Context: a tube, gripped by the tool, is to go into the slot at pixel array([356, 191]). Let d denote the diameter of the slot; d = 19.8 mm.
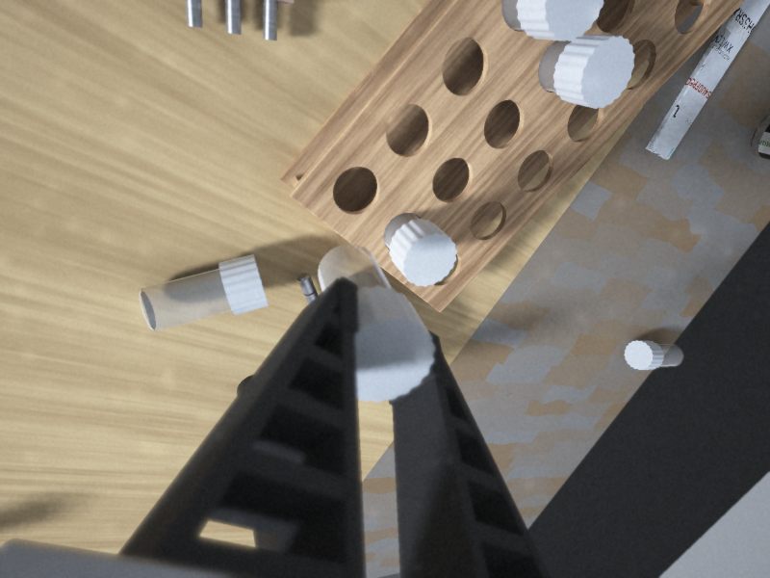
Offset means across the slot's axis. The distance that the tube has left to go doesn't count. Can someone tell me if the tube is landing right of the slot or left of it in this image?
It's landing left of it.
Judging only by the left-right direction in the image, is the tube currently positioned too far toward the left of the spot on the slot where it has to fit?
Yes
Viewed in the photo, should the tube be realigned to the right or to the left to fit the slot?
Right
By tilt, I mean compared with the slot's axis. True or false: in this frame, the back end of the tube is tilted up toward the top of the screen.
True
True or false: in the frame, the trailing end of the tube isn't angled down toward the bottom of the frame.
True
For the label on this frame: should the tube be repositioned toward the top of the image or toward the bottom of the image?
Top
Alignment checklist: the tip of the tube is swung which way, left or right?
right
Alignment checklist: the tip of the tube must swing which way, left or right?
left
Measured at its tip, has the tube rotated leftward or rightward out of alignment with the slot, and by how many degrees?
Rightward, 6°
